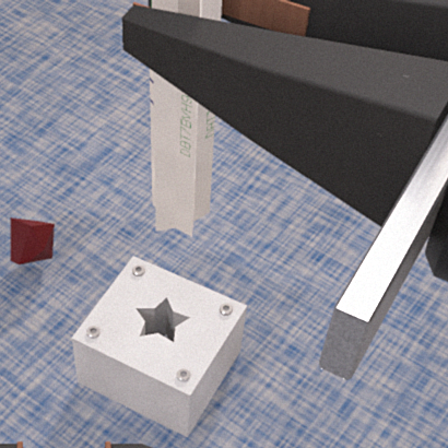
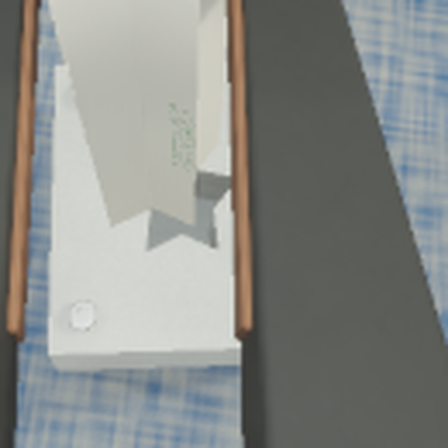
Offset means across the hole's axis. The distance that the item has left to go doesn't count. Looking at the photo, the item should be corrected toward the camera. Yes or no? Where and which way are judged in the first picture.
No
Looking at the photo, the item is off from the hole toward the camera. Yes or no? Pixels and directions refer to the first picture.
Yes
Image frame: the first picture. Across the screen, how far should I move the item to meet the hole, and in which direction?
4.8 mm to the left
